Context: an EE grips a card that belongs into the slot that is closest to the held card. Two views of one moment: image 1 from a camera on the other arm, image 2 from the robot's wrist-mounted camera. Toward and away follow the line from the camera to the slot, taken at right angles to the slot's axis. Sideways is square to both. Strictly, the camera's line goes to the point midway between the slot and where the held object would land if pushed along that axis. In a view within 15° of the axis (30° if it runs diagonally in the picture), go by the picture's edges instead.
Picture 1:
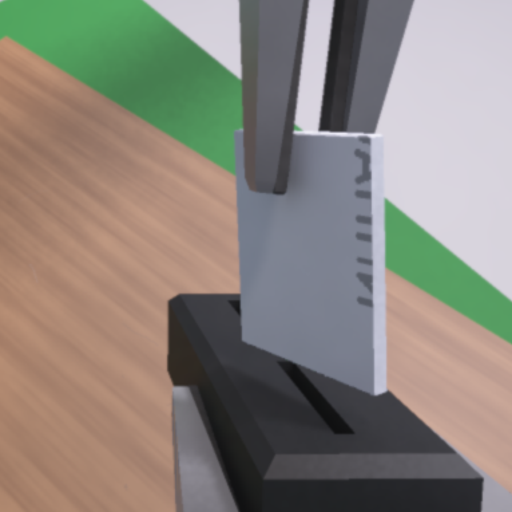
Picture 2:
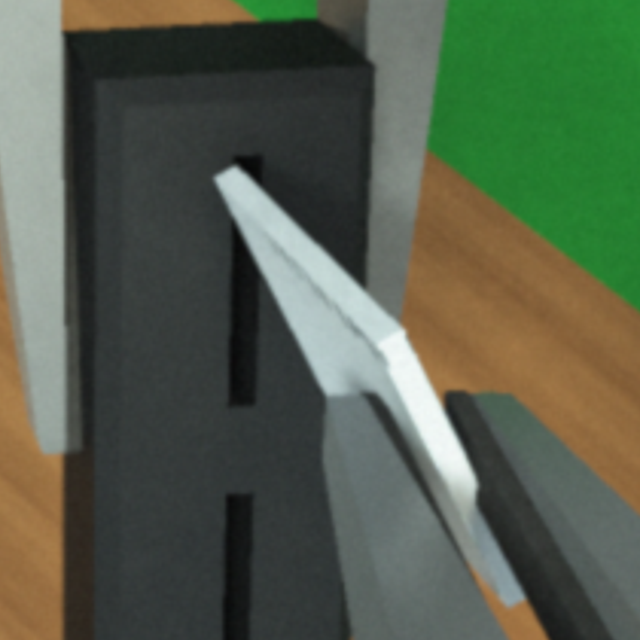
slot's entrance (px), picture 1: (311, 393)
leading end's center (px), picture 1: (307, 364)
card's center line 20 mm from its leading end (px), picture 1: (303, 221)
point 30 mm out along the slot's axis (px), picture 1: (319, 182)
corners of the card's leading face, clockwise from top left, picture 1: (242, 341), (253, 338), (386, 392), (374, 397)
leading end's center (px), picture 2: (281, 282)
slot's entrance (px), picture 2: (245, 283)
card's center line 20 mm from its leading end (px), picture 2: (381, 391)
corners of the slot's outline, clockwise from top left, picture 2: (233, 155), (263, 154), (256, 405), (227, 407)
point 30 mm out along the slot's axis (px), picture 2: (369, 457)
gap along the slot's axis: 5.1 mm
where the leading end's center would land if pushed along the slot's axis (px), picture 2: (262, 257)
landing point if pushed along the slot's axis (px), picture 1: (306, 400)
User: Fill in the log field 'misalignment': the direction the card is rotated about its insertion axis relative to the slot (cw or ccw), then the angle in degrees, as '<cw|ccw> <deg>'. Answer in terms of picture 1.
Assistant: ccw 26.7
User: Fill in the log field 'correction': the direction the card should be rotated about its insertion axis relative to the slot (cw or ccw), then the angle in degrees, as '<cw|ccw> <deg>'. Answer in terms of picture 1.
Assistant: cw 26.7
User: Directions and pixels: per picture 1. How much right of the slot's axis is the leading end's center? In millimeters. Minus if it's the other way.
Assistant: -0.7
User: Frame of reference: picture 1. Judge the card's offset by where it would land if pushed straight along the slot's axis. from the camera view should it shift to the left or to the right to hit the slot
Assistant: to the right
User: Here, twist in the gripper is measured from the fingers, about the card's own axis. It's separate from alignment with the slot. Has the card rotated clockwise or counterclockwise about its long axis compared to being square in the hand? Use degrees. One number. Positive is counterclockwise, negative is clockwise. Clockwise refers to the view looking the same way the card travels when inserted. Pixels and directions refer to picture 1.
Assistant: 26.9
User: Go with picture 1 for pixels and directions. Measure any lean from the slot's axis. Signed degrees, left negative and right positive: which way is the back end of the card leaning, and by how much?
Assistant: -3.2°
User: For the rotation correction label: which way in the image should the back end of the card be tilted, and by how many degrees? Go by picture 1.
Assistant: Right, 3.2°
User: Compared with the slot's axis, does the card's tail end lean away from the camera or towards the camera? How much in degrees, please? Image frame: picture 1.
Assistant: 1.5° towards
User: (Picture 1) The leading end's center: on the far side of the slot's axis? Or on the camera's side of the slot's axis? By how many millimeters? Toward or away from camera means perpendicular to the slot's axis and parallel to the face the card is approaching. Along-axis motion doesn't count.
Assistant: 2.7 mm to the camera's side
